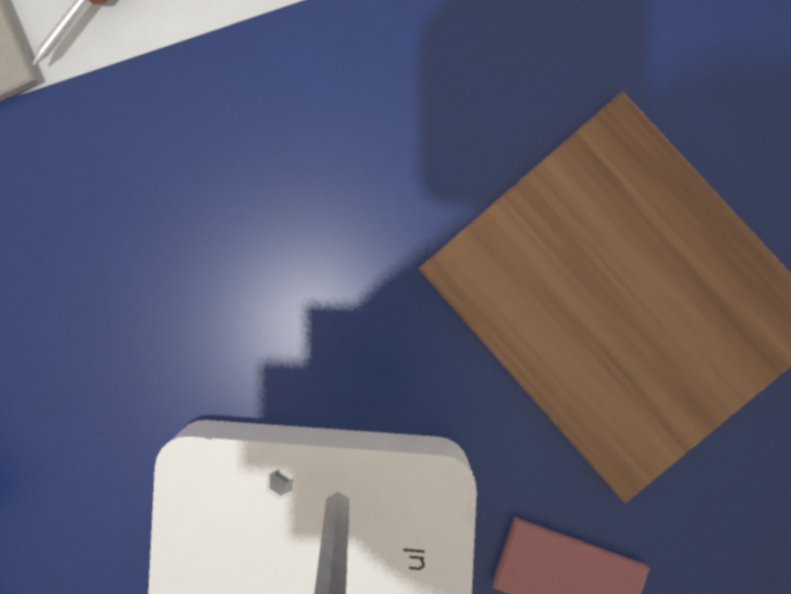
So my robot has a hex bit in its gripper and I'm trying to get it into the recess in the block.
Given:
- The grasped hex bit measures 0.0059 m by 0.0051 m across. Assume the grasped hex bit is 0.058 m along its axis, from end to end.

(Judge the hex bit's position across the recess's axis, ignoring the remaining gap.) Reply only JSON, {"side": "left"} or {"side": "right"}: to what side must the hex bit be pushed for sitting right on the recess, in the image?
{"side": "left"}
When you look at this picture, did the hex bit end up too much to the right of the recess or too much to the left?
right
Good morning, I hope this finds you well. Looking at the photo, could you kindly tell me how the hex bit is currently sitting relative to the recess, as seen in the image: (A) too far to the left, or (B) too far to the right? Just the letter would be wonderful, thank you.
B
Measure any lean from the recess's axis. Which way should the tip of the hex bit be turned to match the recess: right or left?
Right
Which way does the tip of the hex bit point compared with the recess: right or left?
Left
